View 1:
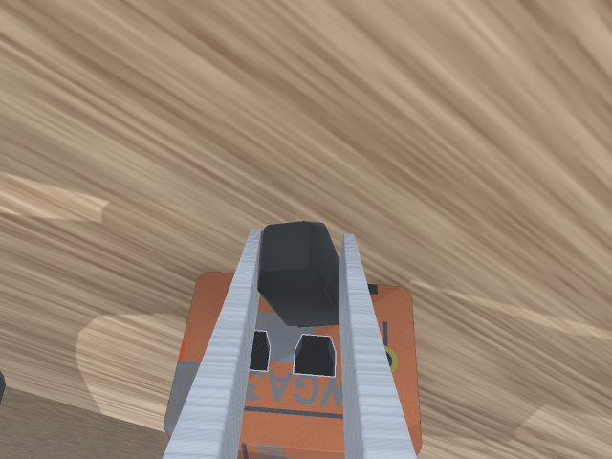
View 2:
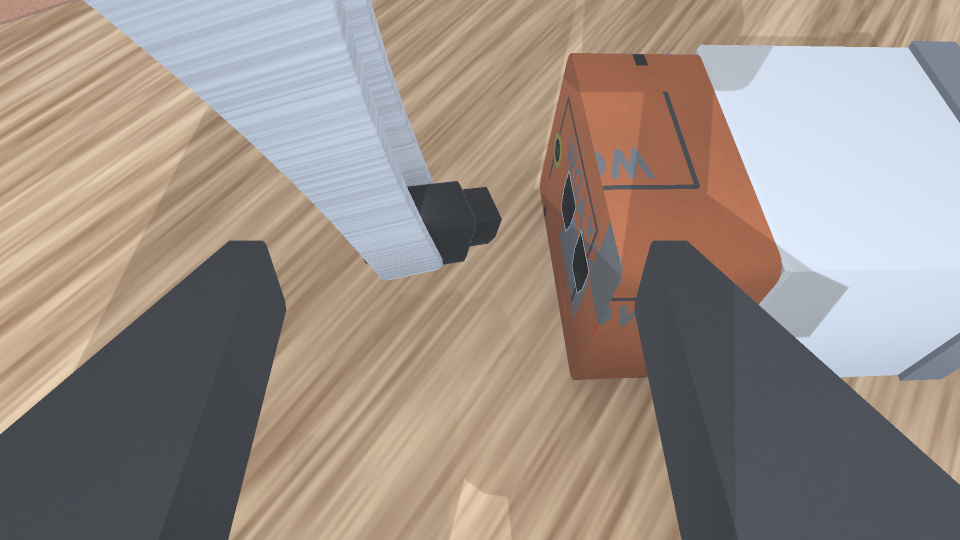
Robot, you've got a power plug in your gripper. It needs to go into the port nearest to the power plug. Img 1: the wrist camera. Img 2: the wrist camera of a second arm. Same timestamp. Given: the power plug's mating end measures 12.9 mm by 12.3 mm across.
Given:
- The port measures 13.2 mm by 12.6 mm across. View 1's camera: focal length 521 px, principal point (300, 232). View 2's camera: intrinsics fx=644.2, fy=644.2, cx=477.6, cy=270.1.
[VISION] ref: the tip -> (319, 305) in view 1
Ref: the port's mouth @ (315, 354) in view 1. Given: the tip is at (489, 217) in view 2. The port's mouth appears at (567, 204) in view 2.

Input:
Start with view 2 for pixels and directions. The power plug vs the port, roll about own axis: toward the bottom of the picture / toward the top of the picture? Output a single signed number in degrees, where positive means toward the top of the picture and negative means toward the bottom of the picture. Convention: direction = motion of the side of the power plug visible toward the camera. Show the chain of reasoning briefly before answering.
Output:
Across its tip, its midline runs from (482, 201) to (497, 234)
Matched to the port, that would run from (482, 201) to (496, 234)
So it's rolled about 2° toward the top of the picture
Answer: 2
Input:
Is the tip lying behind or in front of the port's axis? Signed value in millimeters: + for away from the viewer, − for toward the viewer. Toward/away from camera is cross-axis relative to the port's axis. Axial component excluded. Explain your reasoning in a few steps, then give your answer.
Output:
View 2: tip at (489, 217), port at (567, 204)
View 1: tip at (319, 305), port at (315, 354)
Let g be the gap along the axis, d the offset away from view 2's camera, and s the offset downward in view 2
s ≈ 3.5 mm
In view 2 it looks 22.2 mm out along the axis: 0.97 g + 0.24 d = 22.2
In view 1 it looks 14.1 mm out along the axis: 0.42 g + 0.74 d + 0.52 s = 14.1
Solving: g = 21.8 mm, d = 4.2 mm
Answer: 4.2
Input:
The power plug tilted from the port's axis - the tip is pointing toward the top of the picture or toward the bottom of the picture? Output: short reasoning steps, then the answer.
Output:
Tip at (489, 217)
10 mm back along its center line: (456, 222)
If it were straight, that would be at (454, 218)
The difference has a component of 3.8 px toward the bottom of the picture
At about 3.55 px/mm, that's 3.8 / 3.55 = 1.1 mm
Its rear end leans asin(1.1 / 10) = 6° that way, so its tip points toward the top of the picture
Answer: up
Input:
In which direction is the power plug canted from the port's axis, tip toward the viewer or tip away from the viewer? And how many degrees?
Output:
away, 16°
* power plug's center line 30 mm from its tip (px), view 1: (293, 259)
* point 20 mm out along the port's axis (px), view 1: (318, 324)
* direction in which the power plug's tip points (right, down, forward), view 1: [0.24, 0.49, 0.84]
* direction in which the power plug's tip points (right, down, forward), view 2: [0.92, -0.15, 0.36]
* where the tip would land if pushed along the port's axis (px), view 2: (564, 216)
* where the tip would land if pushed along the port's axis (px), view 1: (315, 339)
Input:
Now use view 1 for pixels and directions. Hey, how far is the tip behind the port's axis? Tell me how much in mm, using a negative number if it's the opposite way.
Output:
5.3
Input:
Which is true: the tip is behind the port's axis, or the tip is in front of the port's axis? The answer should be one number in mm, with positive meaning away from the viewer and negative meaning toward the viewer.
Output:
5.3
